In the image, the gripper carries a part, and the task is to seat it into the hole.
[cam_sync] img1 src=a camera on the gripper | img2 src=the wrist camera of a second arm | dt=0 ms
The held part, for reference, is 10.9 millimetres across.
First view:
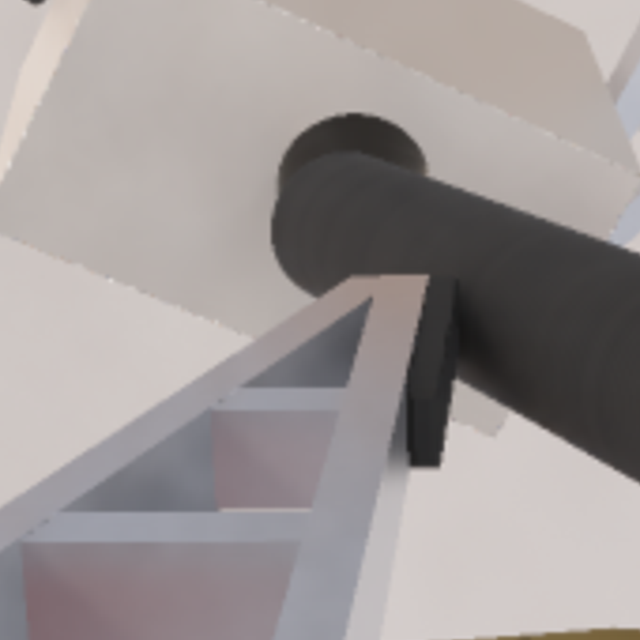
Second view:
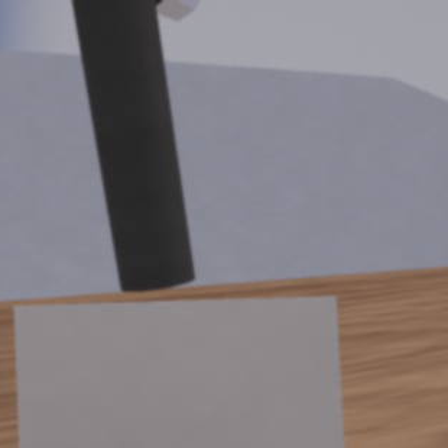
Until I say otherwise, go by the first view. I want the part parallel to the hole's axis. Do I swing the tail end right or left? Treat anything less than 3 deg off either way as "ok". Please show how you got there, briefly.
Tip at [344, 226]
30 mm back along its center line: [495, 296]
If it were straight, that would be at [361, 421]
The difference has a component of 145.1 px right
At about 16.69 px/mm, that's 145.1 / 16.69 = 8.7 mm
Its tail end leans asin(8.7 / 30) = 17° that way, so its tip points left
So: Left
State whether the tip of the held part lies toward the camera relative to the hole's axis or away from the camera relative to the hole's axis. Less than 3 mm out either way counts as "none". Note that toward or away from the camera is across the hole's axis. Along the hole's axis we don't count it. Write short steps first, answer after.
The first view: tip at [344, 226], hole at [353, 184]
The second view: tip at [158, 283], hole at [158, 314]
Let g be the gap along the axis, d the offset away from the first view's camera, and s the offset to the right in the first view
s ≈ -1.0 mm
In the first view it looks 2.9 mm out along the axis: 0.38 g + 0.93 d + 0.01 s = 2.9
In the second view it looks 4.3 mm out along the axis: 0.99 g - 0.13 d + 0.1 s = 4.3
Solving: g = 4.6 mm, d = 1.2 mm
So: none
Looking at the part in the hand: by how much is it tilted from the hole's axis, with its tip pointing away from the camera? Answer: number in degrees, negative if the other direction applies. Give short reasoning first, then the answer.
Tip at [344, 226]
30 mm back along its center line: [495, 296]
If it were straight, that would be at [361, 421]
The difference has a component of 94.8 px toward the camera
At about 14.9 px/mm, that's 94.8 / 14.9 = 6.4 mm
Its tail end leans asin(6.4 / 30) = 12° that way, so its tip points away from the camera
So: +12
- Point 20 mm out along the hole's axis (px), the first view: [365, 298]
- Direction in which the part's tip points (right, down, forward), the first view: [-0.43, -0.11, 0.90]
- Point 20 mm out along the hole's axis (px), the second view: [152, 174]
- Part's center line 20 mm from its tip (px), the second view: [135, 138]
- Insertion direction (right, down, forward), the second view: [0.04, 1.00, -0.04]
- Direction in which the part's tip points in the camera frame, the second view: [0.15, 0.94, 0.30]
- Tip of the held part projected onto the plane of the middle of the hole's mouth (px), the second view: [159, 316]
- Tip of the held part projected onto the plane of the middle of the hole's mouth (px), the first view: [341, 202]
